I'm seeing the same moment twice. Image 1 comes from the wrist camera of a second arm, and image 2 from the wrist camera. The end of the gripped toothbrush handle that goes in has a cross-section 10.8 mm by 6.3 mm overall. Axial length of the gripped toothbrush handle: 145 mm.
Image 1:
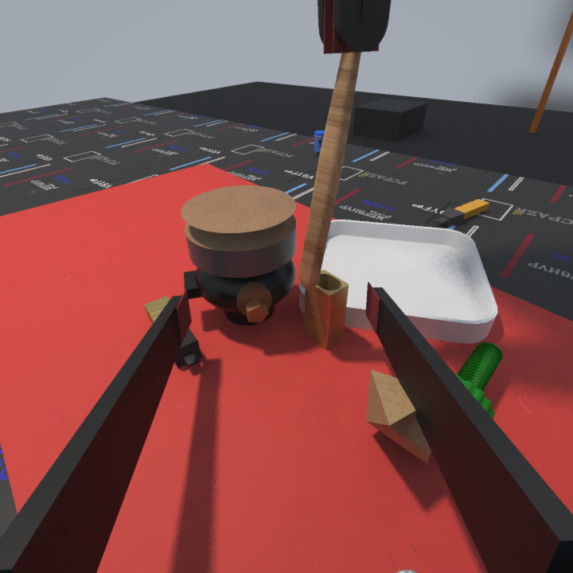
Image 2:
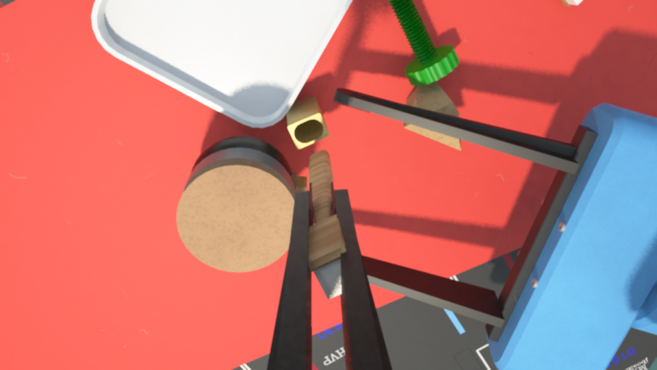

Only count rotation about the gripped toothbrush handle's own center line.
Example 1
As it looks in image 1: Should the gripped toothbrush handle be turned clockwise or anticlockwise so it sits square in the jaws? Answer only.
clockwise
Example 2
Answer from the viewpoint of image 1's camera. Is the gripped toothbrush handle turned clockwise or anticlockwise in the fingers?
anticlockwise
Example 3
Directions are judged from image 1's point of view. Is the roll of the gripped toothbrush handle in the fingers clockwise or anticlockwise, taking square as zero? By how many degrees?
anticlockwise, 23.7°
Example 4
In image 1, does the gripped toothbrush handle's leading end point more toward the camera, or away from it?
away
